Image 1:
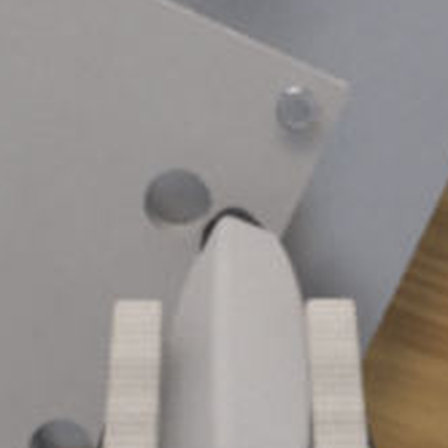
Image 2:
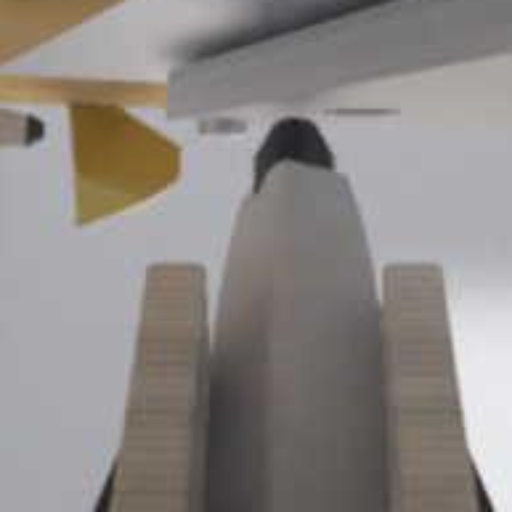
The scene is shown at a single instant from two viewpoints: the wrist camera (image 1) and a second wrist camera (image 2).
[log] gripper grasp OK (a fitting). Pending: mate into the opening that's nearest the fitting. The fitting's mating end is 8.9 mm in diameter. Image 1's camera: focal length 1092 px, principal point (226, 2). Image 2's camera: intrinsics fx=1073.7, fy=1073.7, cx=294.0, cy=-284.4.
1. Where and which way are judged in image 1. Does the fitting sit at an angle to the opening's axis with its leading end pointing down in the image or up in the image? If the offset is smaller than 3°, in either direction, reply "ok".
up

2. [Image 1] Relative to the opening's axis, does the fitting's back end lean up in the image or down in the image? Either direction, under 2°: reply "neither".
down

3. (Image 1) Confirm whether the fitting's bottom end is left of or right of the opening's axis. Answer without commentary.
right

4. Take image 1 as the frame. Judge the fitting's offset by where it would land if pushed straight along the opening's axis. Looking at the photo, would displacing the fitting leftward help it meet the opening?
Yes

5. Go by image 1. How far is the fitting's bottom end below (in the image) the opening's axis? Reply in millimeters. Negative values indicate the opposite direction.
+2.2

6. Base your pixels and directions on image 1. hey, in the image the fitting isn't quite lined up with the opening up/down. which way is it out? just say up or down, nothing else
down
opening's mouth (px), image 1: (177, 202)
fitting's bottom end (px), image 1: (233, 222)
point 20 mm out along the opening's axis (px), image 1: (169, 241)
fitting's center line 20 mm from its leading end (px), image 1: (234, 328)
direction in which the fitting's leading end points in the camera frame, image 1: [0.00, -0.46, 0.89]
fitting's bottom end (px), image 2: (294, 129)
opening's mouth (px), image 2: (362, 112)
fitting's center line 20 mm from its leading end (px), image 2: (294, 326)
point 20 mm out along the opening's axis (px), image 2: (367, 314)
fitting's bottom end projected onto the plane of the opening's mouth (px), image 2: (294, 110)
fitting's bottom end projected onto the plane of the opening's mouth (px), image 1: (233, 218)

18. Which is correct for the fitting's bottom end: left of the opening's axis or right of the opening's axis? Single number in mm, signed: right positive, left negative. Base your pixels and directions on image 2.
-7.6

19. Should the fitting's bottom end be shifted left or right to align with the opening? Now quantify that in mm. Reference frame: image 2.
7.6 mm right

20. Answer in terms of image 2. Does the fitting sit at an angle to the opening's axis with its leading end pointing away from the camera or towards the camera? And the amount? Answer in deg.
25° away

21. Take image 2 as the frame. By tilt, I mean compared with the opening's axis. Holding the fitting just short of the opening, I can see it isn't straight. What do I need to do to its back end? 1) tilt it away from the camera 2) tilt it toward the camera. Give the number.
1
